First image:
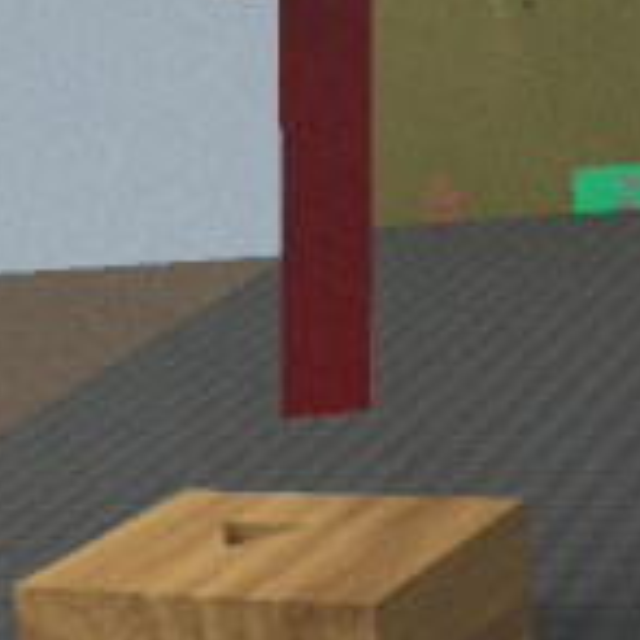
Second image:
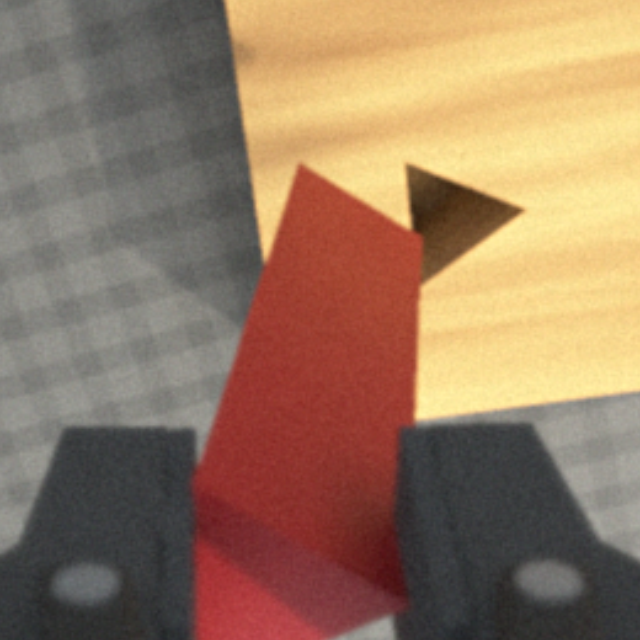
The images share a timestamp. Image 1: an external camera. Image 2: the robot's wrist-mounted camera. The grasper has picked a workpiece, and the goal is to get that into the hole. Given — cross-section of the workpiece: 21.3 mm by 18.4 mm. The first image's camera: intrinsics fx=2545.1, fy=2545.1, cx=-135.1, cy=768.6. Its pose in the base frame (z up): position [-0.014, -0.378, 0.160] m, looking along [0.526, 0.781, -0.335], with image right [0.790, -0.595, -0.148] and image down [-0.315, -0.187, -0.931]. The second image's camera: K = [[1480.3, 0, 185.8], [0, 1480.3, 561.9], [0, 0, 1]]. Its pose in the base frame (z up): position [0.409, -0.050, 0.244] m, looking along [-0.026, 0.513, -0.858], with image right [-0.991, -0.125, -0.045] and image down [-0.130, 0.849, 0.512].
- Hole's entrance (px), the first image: (252, 531)
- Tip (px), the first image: (314, 410)
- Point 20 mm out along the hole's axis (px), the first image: (244, 443)
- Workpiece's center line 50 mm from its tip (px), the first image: (314, 180)
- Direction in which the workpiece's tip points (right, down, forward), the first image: [0.05, 0.96, 0.29]
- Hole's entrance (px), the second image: (449, 221)
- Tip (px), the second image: (338, 234)
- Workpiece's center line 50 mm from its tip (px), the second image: (314, 355)
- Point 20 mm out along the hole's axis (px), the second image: (463, 262)
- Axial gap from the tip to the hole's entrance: 22.8 mm
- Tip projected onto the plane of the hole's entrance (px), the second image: (332, 189)
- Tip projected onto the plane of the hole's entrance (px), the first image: (323, 509)
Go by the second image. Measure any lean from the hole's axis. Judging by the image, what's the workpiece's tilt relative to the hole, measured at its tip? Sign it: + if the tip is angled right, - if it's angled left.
5°
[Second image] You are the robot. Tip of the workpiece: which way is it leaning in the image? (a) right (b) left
a
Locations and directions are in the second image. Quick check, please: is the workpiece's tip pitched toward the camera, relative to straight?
No
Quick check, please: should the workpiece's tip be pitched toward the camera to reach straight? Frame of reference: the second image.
Yes
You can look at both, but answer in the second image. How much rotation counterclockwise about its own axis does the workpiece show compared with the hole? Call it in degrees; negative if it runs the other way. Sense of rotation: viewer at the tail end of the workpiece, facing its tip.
-9
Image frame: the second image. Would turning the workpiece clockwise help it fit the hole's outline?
No.
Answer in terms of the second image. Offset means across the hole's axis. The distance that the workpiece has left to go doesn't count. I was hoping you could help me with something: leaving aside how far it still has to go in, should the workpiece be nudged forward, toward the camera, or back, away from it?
back
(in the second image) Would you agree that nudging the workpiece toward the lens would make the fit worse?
Yes
